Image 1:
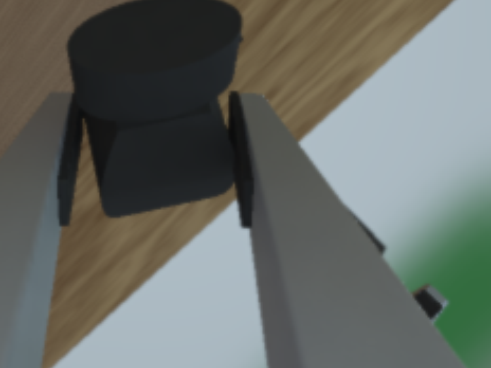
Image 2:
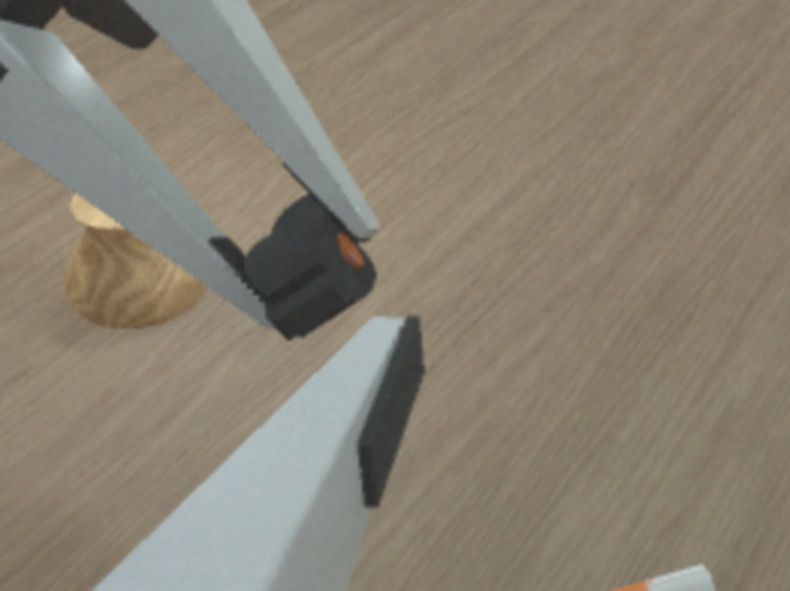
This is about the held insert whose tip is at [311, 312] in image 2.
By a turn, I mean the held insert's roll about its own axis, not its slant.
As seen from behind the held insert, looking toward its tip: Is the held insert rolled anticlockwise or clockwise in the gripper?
Anticlockwise
